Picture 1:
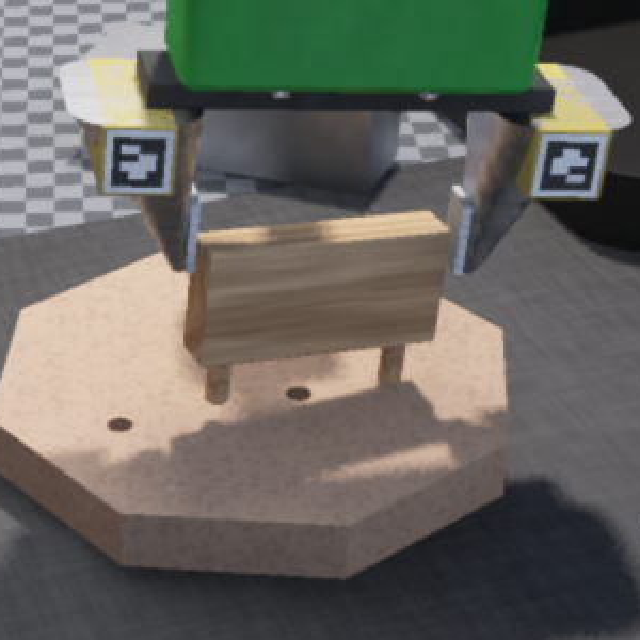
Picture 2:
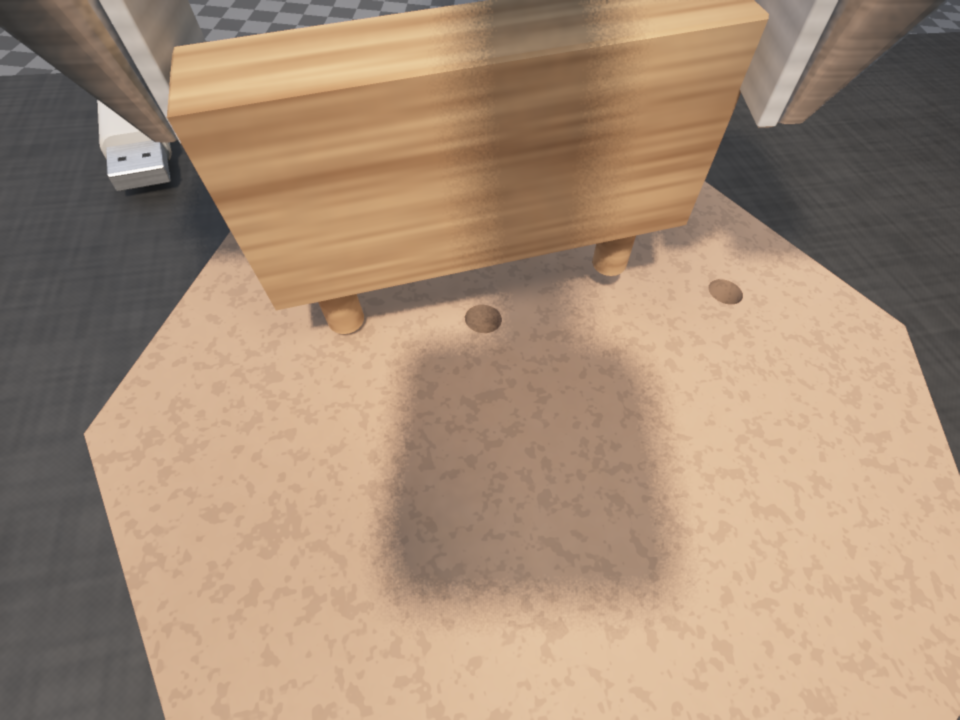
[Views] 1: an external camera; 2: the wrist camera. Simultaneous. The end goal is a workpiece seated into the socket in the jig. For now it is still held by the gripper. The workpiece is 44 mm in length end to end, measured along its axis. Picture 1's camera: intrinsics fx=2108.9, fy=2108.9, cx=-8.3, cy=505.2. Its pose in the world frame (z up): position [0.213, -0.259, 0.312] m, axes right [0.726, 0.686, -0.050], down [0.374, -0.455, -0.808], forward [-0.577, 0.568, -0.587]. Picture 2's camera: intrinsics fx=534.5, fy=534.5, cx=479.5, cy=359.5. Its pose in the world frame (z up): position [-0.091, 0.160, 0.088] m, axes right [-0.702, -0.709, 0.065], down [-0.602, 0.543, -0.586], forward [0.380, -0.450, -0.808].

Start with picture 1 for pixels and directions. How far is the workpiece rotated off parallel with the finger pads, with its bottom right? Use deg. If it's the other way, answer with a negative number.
0
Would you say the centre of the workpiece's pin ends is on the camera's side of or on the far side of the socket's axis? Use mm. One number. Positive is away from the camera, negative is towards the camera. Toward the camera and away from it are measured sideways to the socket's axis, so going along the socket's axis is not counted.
4.8
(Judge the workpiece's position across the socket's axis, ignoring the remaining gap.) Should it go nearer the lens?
Yes
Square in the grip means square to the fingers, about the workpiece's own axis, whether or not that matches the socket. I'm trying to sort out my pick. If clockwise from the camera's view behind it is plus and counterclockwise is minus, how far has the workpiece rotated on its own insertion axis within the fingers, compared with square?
-13°
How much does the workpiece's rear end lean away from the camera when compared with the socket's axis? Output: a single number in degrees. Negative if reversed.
5
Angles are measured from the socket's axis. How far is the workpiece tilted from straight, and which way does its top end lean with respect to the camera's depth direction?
5 degrees, top end away from the camera
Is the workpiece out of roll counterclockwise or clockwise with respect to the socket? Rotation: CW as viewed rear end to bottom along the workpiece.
Counterclockwise
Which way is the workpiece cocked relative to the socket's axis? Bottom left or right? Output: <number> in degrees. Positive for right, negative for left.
-4
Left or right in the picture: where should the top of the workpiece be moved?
Left
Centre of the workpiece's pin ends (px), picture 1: (303, 390)
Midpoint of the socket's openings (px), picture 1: (210, 409)
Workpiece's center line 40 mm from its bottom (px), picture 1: (321, 245)
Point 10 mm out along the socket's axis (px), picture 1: (210, 375)
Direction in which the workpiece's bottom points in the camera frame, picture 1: [-0.03, 0.85, 0.53]
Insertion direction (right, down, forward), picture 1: [0.05, 0.81, 0.59]
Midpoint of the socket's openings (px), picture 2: (609, 304)
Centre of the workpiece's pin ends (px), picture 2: (481, 292)
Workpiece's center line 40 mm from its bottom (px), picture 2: (475, 64)
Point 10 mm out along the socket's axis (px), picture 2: (624, 264)
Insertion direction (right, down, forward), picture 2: [-0.06, 0.59, 0.81]
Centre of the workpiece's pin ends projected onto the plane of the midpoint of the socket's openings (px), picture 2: (480, 304)
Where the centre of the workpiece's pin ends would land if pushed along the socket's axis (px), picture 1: (302, 400)
